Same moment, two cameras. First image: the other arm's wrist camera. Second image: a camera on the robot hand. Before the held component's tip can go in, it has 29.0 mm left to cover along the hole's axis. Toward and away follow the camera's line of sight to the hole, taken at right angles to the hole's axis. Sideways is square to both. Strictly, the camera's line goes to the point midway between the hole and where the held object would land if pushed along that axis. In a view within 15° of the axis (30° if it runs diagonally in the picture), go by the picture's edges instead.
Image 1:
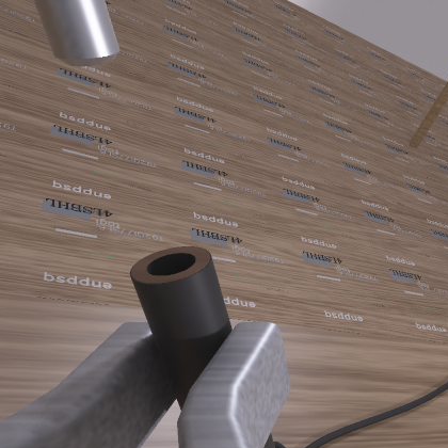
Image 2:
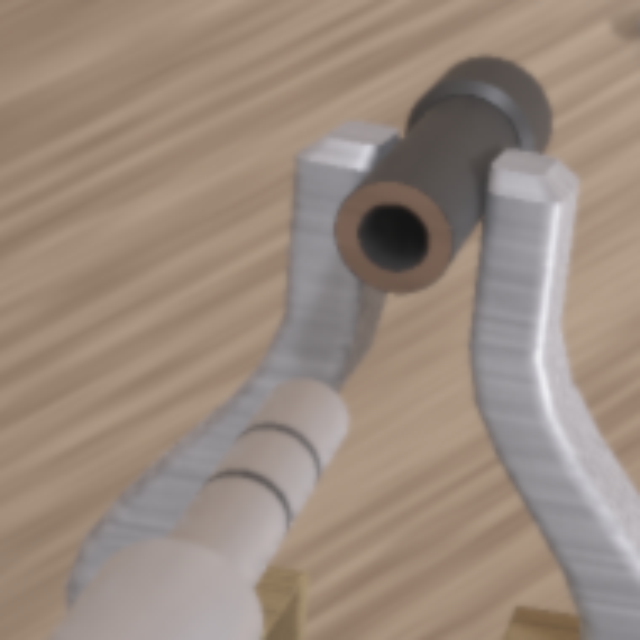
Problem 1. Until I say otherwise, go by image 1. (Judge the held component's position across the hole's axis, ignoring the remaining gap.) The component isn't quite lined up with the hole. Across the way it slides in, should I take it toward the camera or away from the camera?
away

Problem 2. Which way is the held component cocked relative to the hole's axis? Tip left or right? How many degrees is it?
0.3° left

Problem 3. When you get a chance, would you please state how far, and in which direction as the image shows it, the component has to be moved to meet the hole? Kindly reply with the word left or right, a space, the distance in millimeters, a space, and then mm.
right 1.4 mm

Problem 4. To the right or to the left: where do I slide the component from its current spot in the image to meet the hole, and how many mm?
To the right, 1.4 mm

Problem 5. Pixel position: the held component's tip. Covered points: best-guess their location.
[90, 61]

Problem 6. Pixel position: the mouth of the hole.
[171, 264]

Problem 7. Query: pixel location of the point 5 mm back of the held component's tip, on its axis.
[74, 13]

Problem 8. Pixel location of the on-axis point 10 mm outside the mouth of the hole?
[150, 201]

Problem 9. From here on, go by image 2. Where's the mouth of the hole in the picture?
[393, 237]

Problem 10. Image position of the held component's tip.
[309, 410]

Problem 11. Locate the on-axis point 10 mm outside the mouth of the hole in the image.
[364, 274]

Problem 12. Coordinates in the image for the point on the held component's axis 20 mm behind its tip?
[228, 535]

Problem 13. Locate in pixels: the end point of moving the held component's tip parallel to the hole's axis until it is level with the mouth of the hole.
[402, 285]

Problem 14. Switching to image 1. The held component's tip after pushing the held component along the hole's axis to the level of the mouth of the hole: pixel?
[165, 280]

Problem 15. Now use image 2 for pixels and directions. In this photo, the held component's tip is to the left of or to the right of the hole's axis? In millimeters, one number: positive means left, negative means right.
-0.3
